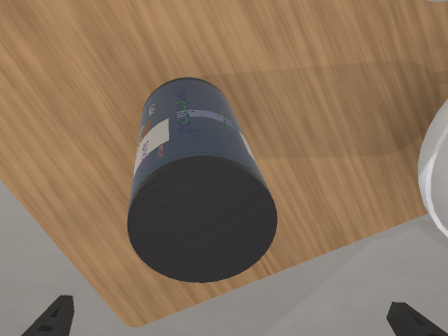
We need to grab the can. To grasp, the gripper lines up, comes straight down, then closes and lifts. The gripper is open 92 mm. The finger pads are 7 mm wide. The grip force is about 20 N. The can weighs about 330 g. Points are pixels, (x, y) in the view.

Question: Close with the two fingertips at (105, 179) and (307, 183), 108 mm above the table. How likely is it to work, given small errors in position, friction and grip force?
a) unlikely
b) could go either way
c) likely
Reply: b
